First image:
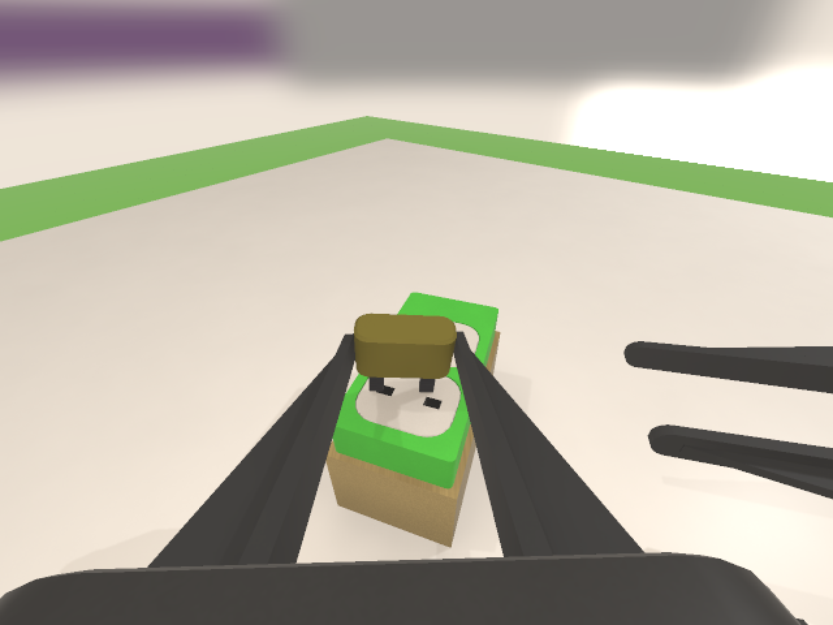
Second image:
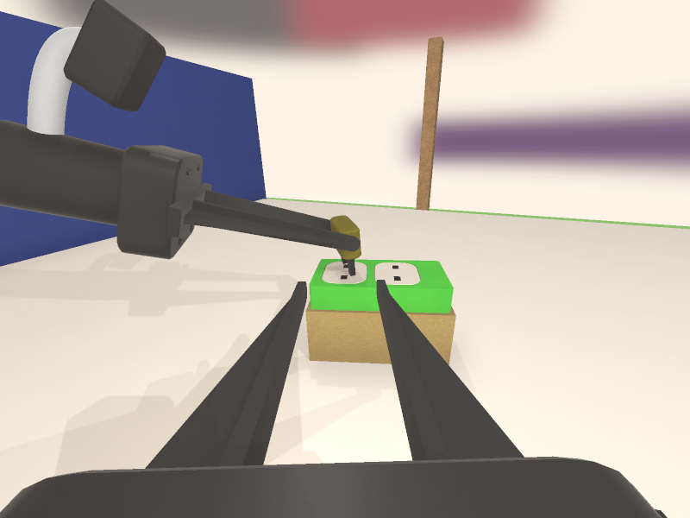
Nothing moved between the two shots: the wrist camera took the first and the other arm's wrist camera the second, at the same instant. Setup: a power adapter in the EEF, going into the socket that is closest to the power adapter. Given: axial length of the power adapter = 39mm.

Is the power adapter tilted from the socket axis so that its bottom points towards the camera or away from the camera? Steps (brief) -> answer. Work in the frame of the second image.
If it were straight, the power adapter would be seen about 67° from end-on
It's seen about 62° from end-on
Its tail end leans 67 - 62 = 5° towards the camera, so its bottom points away from the camera
=> Away
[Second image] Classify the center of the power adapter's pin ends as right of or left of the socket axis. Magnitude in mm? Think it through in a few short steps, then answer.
Bottom at (348, 268), socket at (345, 271)
Gap along the axis ≈ 1.3 mm
Pushed straight in, it lands at (348, 269)
Its miss has a component of 3.1 px right
Scale that way ≈ 1.23 px/mm
Offset = 3.1 / 1.23 = 2.5 mm
=> Right, 2.5 mm
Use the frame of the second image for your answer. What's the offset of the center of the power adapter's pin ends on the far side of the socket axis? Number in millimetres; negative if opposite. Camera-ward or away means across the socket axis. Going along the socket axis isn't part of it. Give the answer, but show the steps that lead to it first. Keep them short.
The second image: bottom at (348, 268), socket at (345, 271)
The first image: bottom at (401, 388), socket at (408, 396)
Let g be the gap along the axis, d the offset away from the second image's camera, and s the offset to the right in the second image
s ≈ 2.5 mm
In the second image it looks 2.8 mm out along the axis: 0.92 g + 0.4 d = 2.8
In the first image it looks -3.2 mm across the axis (right is positive): -0.96 d + 0.27 s = -3.2
Solving: g = 1.3 mm, d = 4.0 mm
=> 4.0
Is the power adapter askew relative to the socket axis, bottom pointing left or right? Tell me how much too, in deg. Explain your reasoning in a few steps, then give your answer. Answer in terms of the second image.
Bottom at (348, 268)
30 mm back along its center line: (344, 233)
If it were straight, that would be at (347, 232)
The difference has a component of 2.9 px left
At about 1.3 px/mm, that's 2.9 / 1.3 = 2.2 mm
Its tail end leans asin(2.2 / 30) = 4° that way, so its bottom points right
=> Right, 4°
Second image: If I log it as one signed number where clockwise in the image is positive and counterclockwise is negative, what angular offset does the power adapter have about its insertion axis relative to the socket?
-21°
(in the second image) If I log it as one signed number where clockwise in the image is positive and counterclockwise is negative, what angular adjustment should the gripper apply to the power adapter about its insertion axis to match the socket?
21°
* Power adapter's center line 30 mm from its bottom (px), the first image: (404, 342)
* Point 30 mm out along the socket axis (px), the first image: (407, 345)
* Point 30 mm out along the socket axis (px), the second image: (344, 235)
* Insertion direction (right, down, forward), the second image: [0.01, 0.92, 0.38]
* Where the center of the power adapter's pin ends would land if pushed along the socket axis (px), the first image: (401, 390)
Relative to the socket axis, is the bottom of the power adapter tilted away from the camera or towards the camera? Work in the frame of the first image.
Away
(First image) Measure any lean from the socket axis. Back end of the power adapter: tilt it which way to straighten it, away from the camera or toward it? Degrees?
Away from the camera, 6°
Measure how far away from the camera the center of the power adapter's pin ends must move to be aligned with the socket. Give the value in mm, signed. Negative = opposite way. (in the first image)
-3.5
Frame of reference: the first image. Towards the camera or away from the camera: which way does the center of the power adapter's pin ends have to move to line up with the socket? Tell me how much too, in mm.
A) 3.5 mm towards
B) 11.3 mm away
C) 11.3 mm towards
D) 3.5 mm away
A
